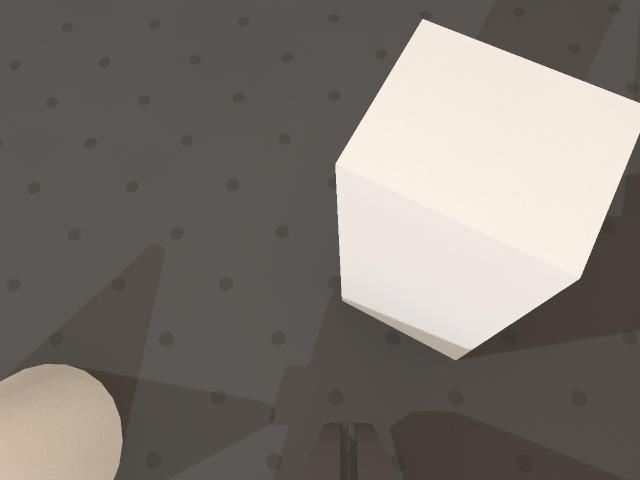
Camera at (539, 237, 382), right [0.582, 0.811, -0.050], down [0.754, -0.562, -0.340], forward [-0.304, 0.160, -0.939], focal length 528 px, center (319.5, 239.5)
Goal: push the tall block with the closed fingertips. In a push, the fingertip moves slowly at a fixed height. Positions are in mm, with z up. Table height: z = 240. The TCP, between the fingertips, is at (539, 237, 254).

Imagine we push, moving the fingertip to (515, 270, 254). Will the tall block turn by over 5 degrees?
Yes.
